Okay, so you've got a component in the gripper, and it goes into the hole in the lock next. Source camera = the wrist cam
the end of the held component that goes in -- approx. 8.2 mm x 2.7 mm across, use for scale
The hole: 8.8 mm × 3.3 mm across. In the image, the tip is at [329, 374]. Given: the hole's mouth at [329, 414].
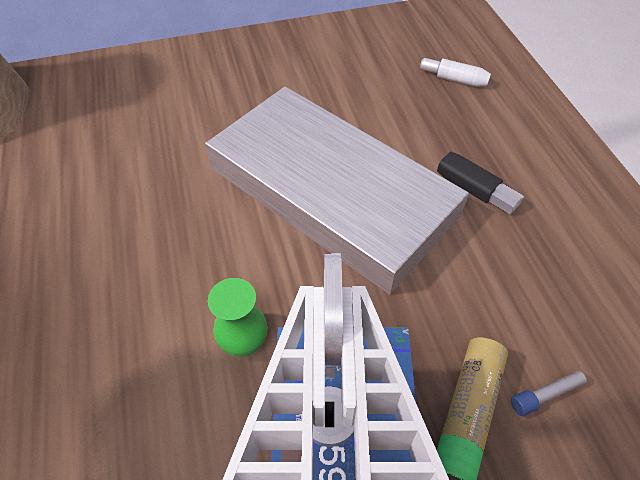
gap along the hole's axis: 27.4 mm

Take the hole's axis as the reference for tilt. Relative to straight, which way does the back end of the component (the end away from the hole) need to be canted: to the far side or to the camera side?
Far side
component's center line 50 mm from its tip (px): [332, 300]
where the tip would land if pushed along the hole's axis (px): [328, 404]

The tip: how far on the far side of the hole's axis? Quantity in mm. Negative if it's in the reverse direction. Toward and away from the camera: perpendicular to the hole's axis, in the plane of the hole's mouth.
3.5

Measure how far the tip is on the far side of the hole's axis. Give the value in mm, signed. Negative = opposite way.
3.5
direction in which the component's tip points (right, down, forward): [0.00, 0.54, 0.84]
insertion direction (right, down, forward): [0.00, 0.57, 0.82]

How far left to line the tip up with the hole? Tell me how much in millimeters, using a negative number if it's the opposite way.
-0.4
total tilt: 3°
